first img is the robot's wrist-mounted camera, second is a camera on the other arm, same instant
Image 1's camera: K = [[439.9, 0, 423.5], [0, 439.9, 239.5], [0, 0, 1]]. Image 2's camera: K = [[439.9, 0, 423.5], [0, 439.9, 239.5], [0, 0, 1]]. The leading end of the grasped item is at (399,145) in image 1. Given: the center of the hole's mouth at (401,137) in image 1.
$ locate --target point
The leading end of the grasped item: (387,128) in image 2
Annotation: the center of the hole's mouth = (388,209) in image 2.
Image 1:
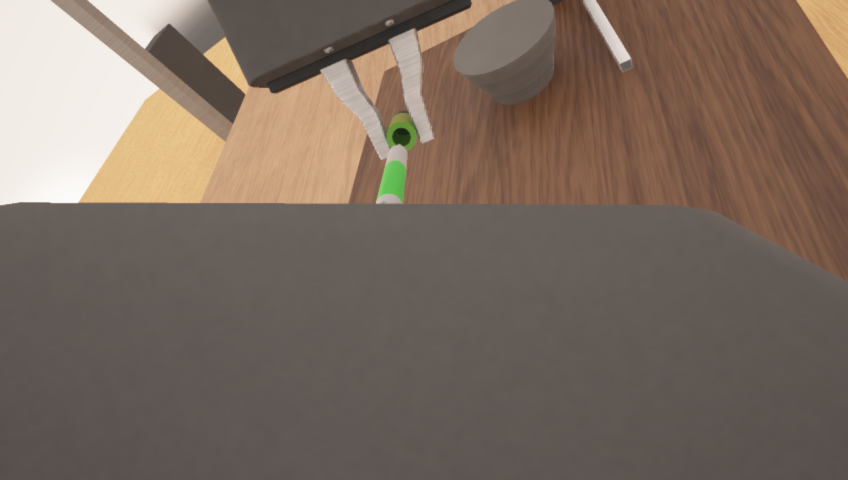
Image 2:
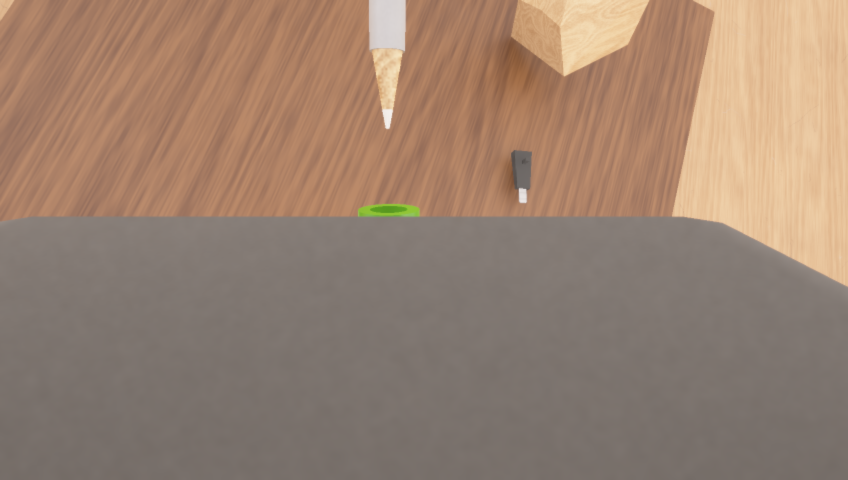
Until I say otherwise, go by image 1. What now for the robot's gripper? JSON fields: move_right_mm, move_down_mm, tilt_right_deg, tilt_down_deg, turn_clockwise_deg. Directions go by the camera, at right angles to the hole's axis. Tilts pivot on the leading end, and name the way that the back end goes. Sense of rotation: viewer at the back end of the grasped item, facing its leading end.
{"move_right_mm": 0.1, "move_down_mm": 0.0, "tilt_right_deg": 0, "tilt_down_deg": -2, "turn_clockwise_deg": 0}
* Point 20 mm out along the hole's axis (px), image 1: (400,144)
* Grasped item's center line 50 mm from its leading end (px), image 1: (394,173)
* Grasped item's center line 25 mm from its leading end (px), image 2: (387,27)
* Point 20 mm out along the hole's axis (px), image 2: (387,136)
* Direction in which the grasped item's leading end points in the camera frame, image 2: [-0.02, 0.97, 0.22]
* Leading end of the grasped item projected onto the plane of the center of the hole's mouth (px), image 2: (389,209)
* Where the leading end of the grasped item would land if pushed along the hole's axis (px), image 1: (401,137)

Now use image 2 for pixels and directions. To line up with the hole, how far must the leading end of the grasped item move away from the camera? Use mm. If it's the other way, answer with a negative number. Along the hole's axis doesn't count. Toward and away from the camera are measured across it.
0.0
